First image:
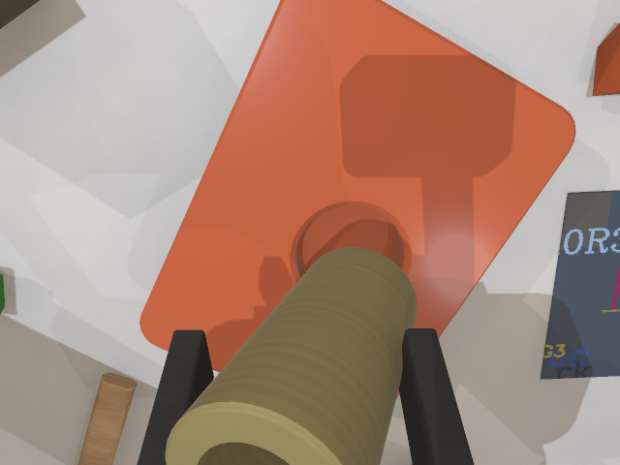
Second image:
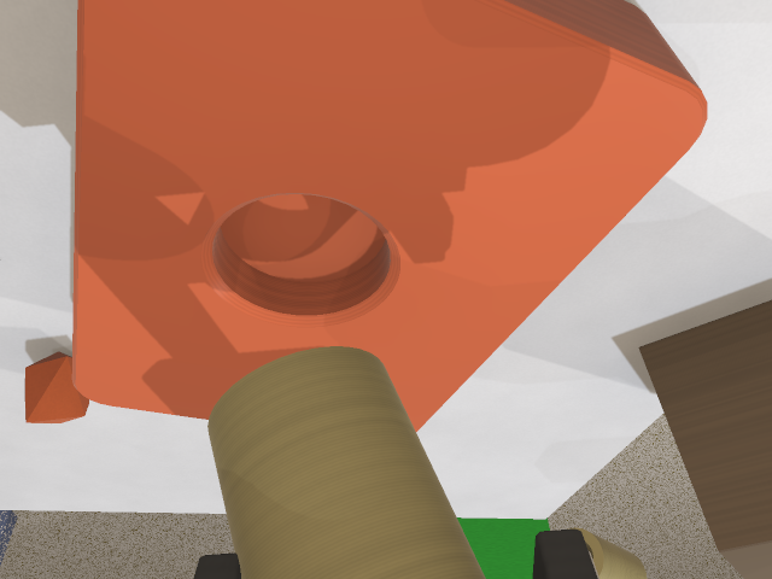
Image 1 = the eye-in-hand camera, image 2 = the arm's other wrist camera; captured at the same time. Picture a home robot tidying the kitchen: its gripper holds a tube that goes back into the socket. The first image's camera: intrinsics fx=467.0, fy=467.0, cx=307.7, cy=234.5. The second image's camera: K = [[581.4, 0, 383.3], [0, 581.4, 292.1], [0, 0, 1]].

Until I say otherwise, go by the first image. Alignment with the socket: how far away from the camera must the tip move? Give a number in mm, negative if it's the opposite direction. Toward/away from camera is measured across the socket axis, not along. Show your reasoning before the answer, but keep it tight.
The first image: tip at (357, 302), socket at (350, 259)
The second image: tip at (302, 406), socket at (302, 268)
Let g be the gap along the axis, d the offset away from the first image's camera, and s the offset to the right in the first image
s ≈ -1.0 mm
In the first image it looks 11.6 mm out along the axis: 0.4 g + 0.92 d + 0.01 s = 11.6
In the second image it looks 23.9 mm out along the axis: 0.74 g - 0.6 d + 0.3 s = 23.9
Solving: g = 31.7 mm, d = -1.2 mm
Answer: 1.2
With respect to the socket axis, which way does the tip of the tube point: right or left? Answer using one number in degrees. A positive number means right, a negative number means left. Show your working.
Tip at (357, 302)
50 mm back along its center line: (292, 427)
If it were straight, that would be at (388, 441)
The difference has a component of 91.4 px left
At about 5.74 px/mm, that's 91.4 / 5.74 = 15.9 mm
Its tail end leans asin(15.9 / 50) = 19° that way, so its tip points right
Answer: 19
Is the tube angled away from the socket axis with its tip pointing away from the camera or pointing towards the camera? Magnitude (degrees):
away, 5 degrees
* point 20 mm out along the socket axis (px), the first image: (357, 286)
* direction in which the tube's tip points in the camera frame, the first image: [0.32, -0.31, 0.89]
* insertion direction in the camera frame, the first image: [-0.01, -0.34, 0.94]
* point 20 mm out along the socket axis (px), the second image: (297, 348)
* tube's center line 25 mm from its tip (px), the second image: (350, 545)
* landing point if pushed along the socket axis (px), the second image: (309, 271)
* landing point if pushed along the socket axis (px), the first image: (347, 257)
